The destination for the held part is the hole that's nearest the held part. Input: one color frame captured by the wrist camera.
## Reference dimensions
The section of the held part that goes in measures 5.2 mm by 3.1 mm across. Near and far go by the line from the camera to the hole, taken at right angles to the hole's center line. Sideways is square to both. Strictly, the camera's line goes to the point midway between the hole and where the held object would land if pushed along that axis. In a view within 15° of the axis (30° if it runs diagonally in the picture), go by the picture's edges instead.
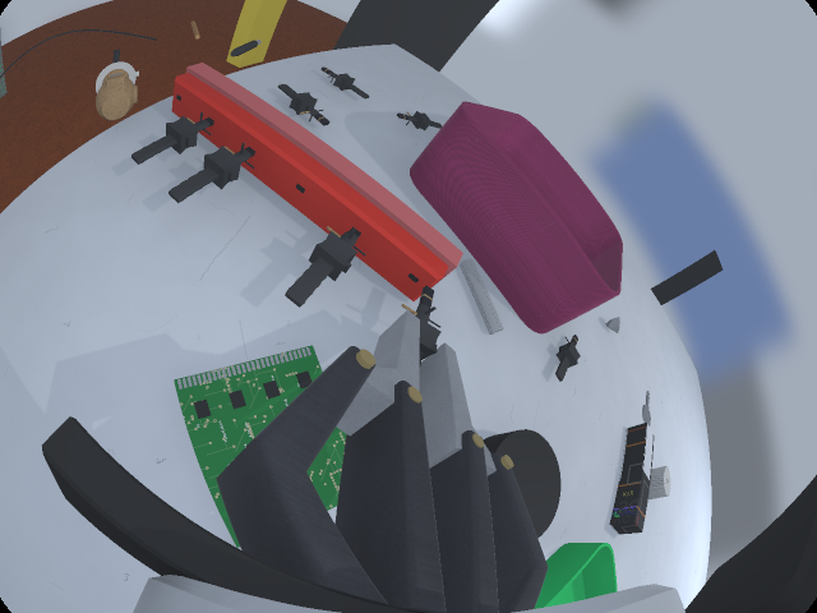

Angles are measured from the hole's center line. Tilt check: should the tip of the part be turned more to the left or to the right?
right

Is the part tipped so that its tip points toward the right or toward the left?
Its tip points toward the left.

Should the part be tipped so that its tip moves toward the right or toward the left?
Its tip should move toward the right.

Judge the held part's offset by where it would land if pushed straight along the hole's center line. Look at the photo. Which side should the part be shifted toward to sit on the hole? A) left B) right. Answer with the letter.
A
